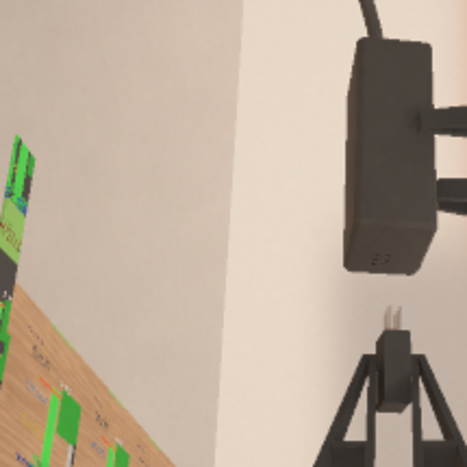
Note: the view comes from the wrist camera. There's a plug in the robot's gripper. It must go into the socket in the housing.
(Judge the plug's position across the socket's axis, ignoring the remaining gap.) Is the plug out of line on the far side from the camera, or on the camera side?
On the far side from the camera, 4 mm.

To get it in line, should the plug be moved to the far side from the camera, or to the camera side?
To the camera side, 4 mm.

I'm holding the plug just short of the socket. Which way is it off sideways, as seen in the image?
Right.

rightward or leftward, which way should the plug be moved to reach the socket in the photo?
leftward

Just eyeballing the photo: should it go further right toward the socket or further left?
It should go further left.
